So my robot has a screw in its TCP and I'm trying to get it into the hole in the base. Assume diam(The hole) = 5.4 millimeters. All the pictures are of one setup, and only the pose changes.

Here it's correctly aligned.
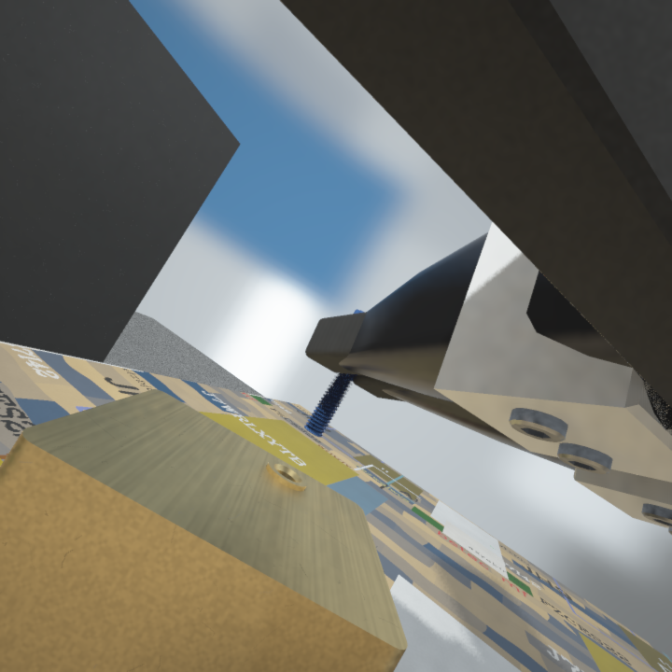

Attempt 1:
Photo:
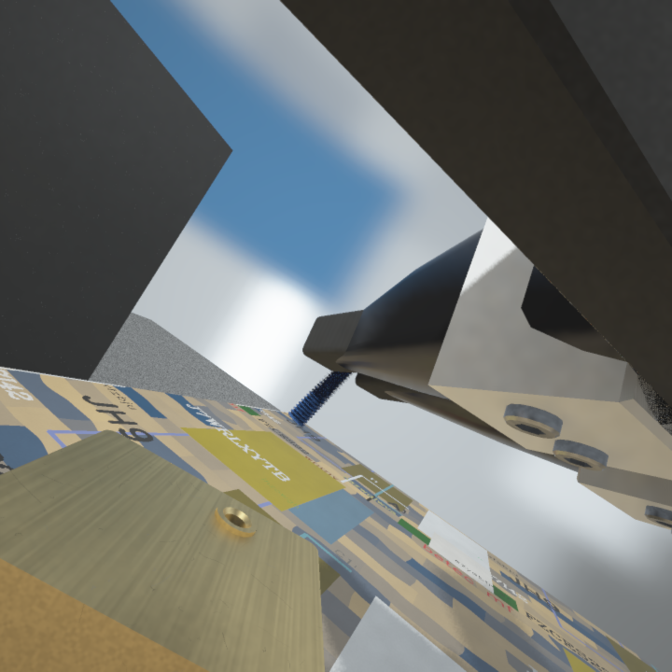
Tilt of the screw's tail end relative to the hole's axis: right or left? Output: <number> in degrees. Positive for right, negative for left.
+14
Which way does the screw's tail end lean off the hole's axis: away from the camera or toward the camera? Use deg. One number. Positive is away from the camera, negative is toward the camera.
0
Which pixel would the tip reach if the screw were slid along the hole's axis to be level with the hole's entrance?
[237, 517]
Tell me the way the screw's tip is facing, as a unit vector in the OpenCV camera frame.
[-0.70, 0.71, -0.05]

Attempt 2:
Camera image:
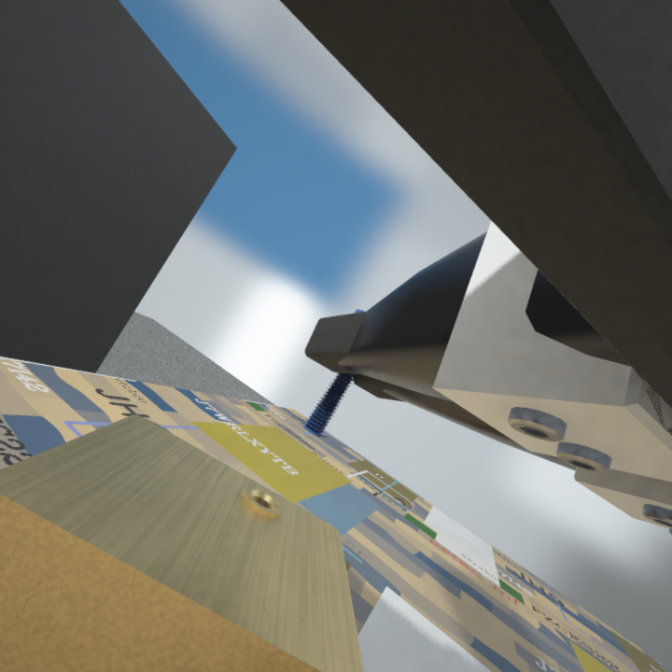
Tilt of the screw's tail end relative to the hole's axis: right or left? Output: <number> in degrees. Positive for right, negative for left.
+1
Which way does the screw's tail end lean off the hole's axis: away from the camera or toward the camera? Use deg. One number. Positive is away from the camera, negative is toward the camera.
+2
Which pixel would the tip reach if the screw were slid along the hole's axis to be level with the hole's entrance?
[267, 506]
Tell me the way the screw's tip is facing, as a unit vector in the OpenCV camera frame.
[-0.52, 0.85, -0.09]

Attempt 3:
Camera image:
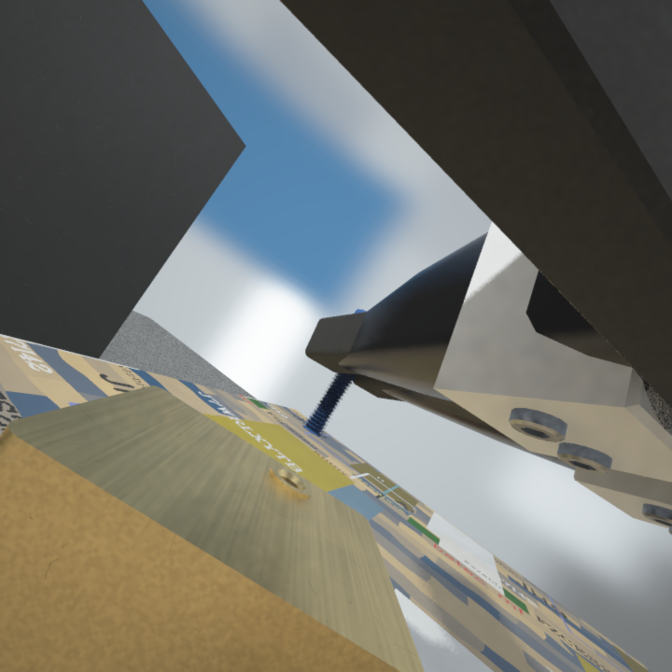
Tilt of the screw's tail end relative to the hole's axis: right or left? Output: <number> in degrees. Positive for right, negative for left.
-1
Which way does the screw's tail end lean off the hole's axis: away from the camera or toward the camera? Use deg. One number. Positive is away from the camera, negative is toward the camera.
+4
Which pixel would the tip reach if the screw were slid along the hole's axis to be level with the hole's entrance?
[286, 470]
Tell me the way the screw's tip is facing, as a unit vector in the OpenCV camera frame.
[-0.53, 0.84, -0.14]

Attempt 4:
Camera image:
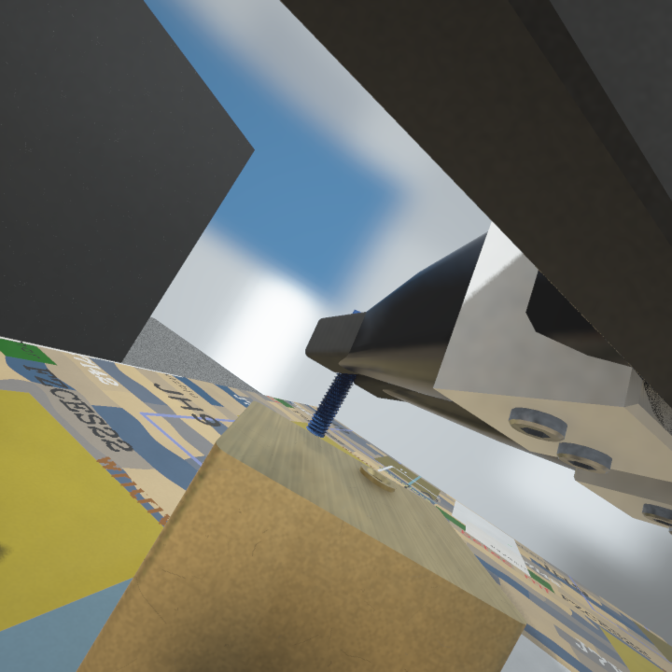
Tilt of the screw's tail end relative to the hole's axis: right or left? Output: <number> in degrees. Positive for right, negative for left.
-1
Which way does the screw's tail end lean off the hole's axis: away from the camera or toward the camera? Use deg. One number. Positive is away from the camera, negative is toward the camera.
-4
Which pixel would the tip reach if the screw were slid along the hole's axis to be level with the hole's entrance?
[308, 443]
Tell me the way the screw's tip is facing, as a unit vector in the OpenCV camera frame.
[-0.49, 0.87, 0.01]

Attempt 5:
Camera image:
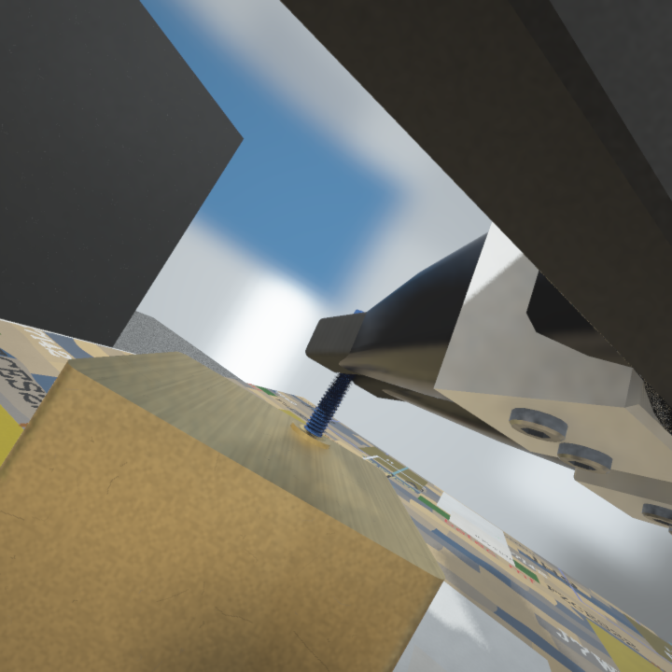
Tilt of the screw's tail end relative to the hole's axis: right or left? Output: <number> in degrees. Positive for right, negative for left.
0
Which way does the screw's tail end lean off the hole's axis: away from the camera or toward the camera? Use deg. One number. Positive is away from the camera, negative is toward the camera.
0
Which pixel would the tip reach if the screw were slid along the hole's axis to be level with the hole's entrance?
[312, 432]
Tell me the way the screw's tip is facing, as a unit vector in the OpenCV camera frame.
[-0.51, 0.86, -0.05]

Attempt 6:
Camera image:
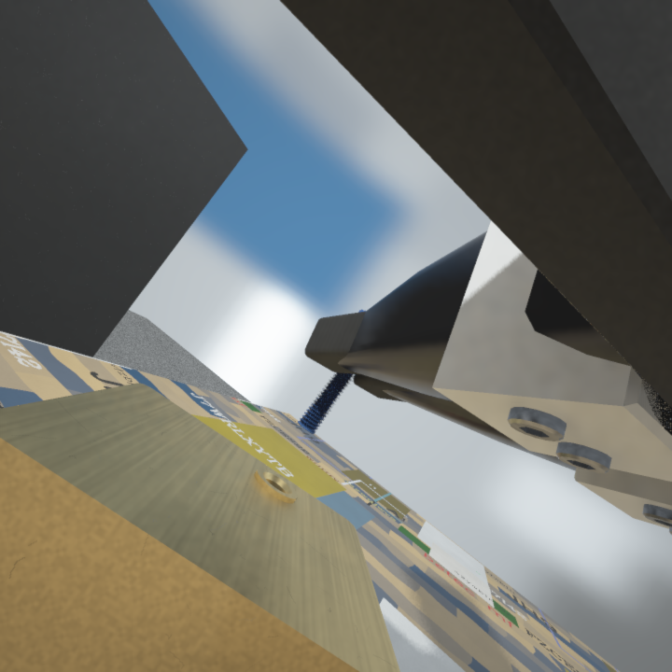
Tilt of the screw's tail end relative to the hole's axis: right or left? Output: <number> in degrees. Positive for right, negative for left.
+2
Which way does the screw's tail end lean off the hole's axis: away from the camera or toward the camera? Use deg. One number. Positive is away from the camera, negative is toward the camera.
+1
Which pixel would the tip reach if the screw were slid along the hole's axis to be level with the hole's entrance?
[275, 472]
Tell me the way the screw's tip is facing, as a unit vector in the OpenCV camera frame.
[-0.59, 0.80, -0.10]

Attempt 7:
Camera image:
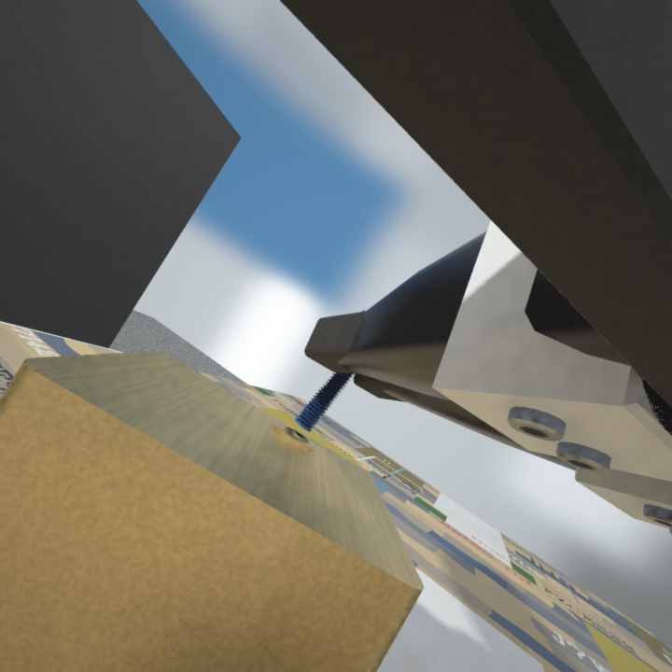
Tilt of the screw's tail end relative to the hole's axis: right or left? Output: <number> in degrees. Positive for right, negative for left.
+8
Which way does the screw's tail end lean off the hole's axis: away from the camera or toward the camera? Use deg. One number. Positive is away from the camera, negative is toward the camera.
+1
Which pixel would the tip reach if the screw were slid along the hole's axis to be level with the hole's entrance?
[297, 433]
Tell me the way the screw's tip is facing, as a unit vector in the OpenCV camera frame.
[-0.63, 0.77, -0.06]
